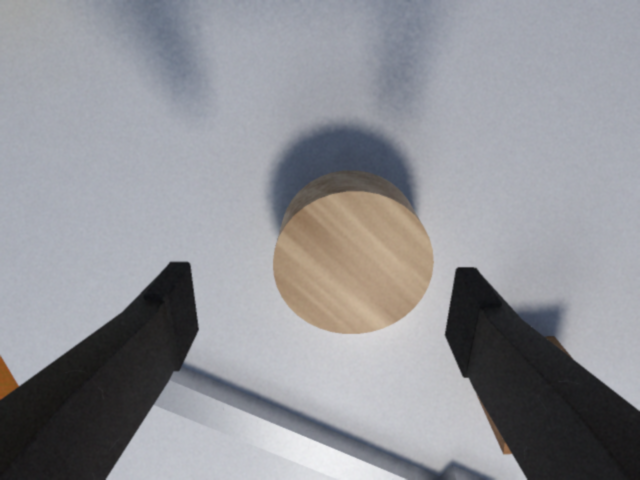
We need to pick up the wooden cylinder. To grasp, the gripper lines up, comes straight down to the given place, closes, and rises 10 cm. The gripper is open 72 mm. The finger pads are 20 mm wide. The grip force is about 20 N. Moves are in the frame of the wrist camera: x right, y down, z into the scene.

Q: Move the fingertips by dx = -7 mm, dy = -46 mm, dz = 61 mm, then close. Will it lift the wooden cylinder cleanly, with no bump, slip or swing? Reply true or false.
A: false

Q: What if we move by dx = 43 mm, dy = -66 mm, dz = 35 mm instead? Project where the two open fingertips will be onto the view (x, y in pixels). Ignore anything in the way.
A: [340, 105] and [535, 108]
